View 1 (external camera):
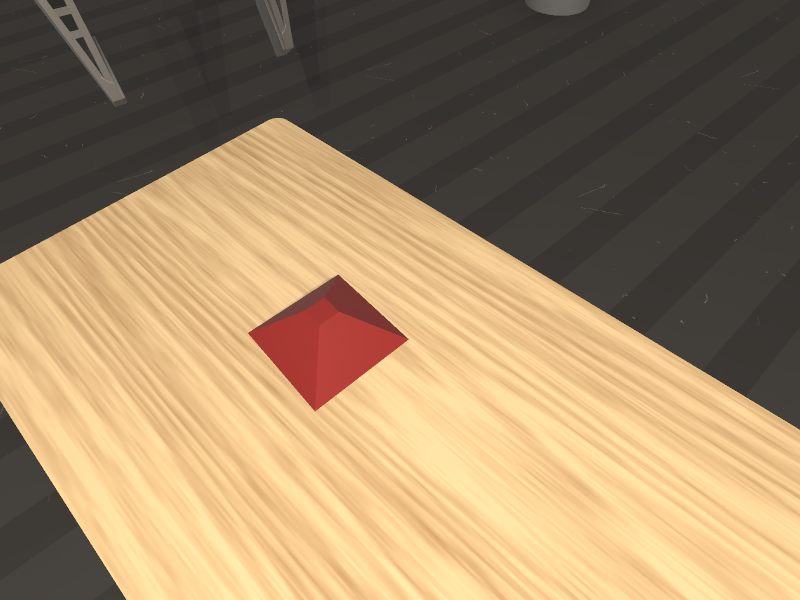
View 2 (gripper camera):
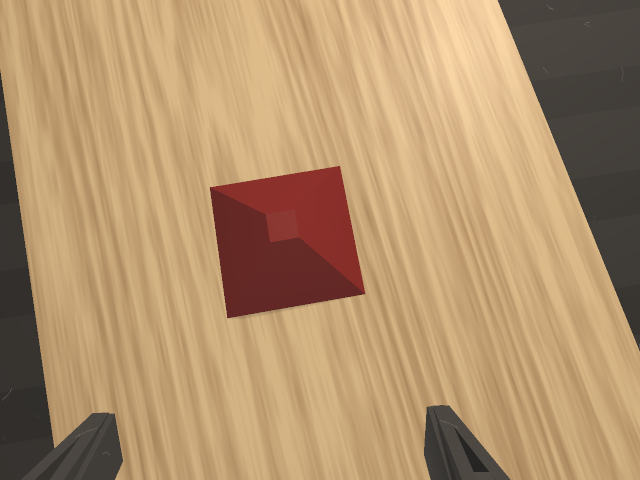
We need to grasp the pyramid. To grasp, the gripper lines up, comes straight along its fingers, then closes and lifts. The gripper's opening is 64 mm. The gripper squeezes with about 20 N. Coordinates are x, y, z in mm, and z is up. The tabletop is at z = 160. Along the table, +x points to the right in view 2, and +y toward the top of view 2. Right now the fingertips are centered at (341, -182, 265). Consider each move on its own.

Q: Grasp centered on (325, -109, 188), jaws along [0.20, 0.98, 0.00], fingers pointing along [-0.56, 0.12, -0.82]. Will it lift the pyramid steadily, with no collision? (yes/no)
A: no

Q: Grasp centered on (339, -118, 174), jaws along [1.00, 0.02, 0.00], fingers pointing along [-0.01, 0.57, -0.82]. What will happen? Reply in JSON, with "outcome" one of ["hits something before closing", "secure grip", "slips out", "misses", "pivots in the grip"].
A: {"outcome": "slips out"}
